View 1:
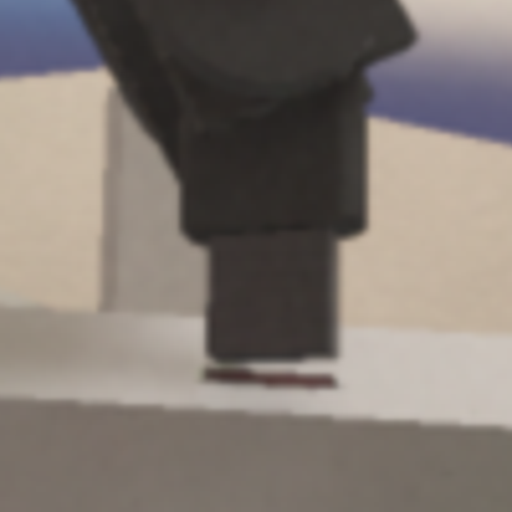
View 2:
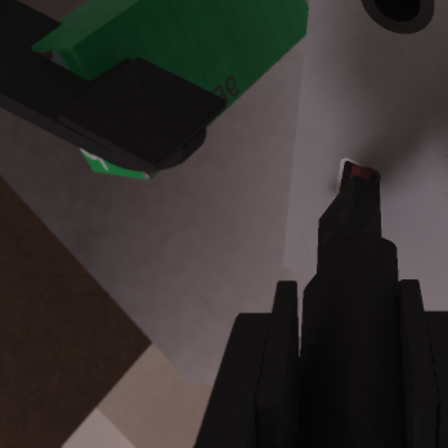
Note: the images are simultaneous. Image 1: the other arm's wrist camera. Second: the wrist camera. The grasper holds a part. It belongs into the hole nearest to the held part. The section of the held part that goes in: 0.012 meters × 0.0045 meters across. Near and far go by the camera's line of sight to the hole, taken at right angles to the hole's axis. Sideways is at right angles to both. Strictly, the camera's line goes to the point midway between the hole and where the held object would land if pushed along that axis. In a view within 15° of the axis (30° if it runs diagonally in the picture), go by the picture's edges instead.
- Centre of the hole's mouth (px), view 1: [270, 378]
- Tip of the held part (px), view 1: [272, 359]
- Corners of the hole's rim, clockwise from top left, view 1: [202, 367], [335, 375], [340, 390], [202, 382]
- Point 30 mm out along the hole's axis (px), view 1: [293, 55]
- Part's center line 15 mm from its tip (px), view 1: [273, 205]
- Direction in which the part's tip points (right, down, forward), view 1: [-0.01, 0.98, -0.21]
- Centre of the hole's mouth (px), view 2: [355, 193]
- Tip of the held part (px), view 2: [348, 201]
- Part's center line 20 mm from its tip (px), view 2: [348, 319]
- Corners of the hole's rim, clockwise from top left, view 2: [345, 159], [377, 173], [365, 224], [335, 210]
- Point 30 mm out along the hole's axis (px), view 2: [256, 358]
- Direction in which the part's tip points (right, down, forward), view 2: [-0.01, -0.70, 0.71]
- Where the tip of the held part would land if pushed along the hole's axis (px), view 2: [353, 192]
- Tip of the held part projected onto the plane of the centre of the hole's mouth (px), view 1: [271, 379]
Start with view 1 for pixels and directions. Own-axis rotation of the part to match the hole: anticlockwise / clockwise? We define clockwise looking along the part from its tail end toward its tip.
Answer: Anticlockwise
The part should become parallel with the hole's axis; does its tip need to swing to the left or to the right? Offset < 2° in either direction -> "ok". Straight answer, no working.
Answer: Left
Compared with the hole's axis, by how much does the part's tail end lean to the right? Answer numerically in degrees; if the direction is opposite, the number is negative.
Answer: -4
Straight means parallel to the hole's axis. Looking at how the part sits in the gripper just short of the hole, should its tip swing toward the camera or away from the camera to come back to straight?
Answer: Its tip should swing 25° away from the camera.
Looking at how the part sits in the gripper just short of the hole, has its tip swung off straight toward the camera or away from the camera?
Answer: Its tip has swung 25° toward the camera.
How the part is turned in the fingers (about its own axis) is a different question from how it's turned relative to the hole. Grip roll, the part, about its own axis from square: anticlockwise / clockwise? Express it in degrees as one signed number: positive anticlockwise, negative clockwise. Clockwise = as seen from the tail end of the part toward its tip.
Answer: -27
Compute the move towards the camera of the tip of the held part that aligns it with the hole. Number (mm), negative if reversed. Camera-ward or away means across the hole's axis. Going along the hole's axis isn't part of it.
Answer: 0
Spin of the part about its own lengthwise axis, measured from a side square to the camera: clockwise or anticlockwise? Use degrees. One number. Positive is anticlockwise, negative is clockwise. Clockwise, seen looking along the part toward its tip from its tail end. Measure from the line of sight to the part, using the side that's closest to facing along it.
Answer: -16
